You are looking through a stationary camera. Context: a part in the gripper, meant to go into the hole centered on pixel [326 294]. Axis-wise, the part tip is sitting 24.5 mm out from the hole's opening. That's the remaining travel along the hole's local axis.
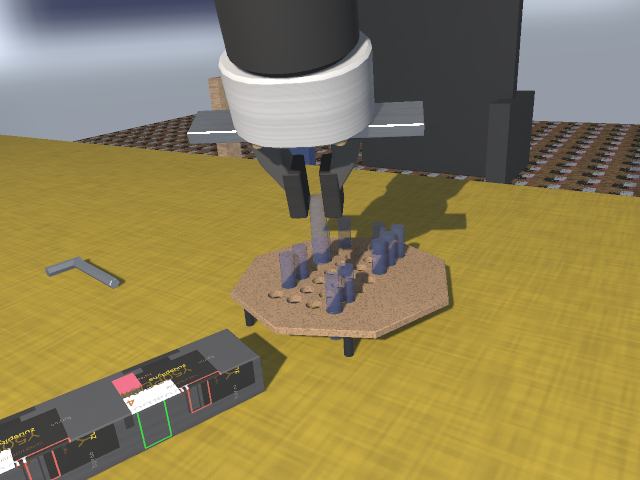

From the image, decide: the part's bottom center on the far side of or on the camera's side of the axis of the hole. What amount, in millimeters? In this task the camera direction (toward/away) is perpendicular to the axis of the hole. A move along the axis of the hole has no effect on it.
Camera's side, 10 mm
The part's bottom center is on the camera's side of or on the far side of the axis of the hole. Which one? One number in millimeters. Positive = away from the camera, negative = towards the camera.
-10
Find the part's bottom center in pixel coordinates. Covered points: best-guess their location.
(321, 261)
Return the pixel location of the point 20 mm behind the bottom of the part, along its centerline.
(318, 226)
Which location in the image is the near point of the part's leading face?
(321, 265)
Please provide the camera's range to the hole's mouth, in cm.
29.6 cm
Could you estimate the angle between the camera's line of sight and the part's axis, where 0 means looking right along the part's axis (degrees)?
66°
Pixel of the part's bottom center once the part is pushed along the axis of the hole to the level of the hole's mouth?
(324, 303)
